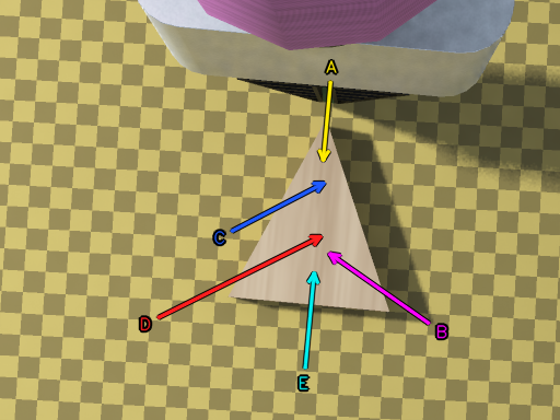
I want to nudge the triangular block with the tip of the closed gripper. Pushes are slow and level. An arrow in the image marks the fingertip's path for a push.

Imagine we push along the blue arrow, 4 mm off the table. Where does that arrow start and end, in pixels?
From (232, 230) to (323, 183)

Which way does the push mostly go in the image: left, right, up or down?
right

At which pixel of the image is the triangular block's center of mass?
(315, 243)

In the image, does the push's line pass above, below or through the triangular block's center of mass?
Above it

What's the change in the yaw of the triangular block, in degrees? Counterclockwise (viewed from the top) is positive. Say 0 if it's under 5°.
-18
